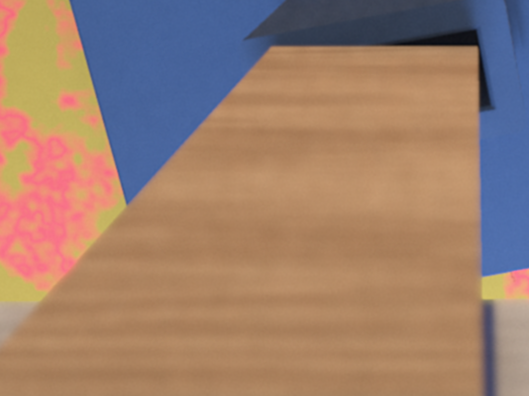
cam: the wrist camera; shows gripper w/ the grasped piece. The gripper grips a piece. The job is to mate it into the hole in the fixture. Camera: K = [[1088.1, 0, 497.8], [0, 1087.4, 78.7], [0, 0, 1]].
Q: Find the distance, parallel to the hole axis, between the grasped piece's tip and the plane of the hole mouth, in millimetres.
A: Can't tell exactly when looking along the axis: probably 0 to 19 mm. A look from the side would settle it.
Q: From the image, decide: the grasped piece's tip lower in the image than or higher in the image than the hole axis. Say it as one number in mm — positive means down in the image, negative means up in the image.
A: -0.7
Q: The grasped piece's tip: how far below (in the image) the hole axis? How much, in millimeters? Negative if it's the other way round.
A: -0.7
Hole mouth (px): (383, 86)
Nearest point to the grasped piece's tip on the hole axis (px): (383, 86)
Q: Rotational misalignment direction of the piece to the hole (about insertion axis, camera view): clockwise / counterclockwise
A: clockwise
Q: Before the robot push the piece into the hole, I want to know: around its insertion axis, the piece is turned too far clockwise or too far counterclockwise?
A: Too far clockwise
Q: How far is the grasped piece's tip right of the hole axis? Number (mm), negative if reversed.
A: -1.3
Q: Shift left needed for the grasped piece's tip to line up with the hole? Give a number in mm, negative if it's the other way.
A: -1.3
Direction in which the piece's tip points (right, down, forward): [-0.02, -0.23, 0.97]
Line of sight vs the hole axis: 14°
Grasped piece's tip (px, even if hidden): (376, 83)
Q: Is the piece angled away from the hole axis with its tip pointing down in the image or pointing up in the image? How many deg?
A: 0°
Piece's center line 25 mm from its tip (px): (362, 119)
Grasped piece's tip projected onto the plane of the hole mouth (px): (376, 83)
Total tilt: 0°
